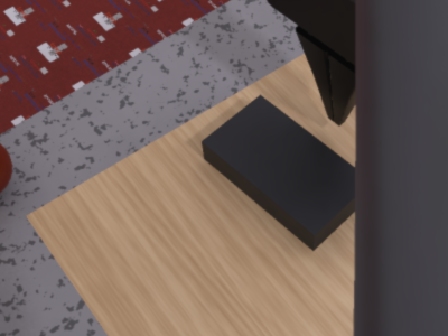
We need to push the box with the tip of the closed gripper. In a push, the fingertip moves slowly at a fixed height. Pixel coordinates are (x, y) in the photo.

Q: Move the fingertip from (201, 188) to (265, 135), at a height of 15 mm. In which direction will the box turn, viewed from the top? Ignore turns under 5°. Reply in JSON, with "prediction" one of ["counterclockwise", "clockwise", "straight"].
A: {"prediction": "clockwise"}
